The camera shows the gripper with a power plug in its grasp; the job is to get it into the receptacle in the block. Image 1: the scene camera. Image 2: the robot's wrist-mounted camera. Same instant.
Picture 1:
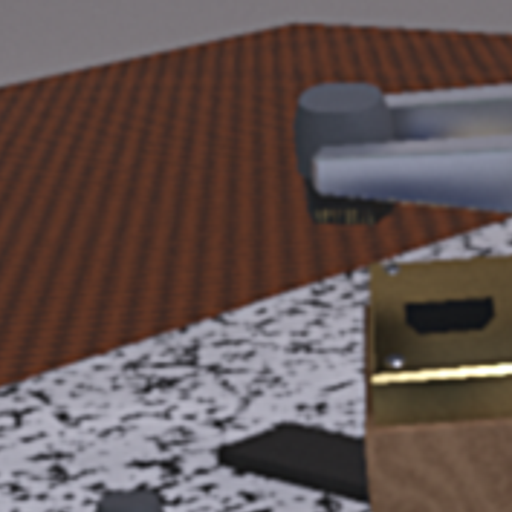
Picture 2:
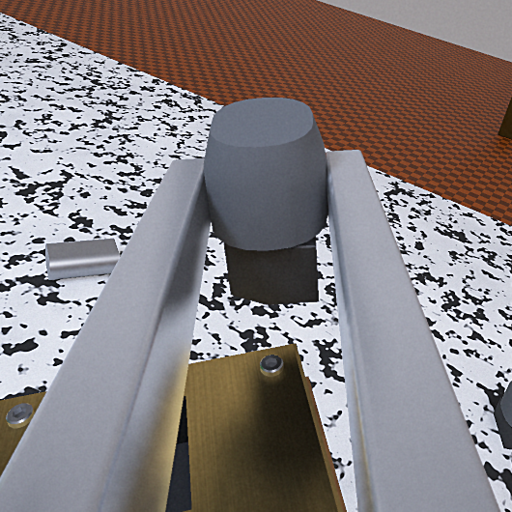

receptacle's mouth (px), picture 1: (449, 316)
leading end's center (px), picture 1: (350, 210)
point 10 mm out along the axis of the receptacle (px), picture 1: (447, 277)
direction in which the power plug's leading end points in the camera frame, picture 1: [0.06, 0.87, 0.49]
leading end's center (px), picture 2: (275, 267)
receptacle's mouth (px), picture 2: (138, 458)
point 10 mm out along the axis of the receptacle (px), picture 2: (126, 414)
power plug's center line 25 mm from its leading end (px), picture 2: (264, 143)
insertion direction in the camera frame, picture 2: [0.04, 0.88, 0.48]
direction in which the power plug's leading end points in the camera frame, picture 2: [0.04, 0.88, 0.48]
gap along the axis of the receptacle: 15.5 mm
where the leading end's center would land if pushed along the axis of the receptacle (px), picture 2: (280, 331)
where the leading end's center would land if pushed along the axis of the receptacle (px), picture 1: (356, 268)

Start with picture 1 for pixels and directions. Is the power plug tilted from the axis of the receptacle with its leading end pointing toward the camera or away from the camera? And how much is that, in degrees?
0°

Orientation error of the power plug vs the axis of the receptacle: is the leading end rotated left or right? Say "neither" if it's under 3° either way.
neither

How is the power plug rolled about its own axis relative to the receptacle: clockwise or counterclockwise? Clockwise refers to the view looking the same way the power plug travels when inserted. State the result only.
clockwise

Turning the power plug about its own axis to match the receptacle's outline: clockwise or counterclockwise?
counterclockwise

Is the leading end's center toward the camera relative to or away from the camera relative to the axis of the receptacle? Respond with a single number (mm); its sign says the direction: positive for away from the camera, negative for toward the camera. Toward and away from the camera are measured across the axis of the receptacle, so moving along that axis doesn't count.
26.5

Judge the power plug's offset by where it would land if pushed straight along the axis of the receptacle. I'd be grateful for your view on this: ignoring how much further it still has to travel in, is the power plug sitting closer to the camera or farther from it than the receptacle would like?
farther
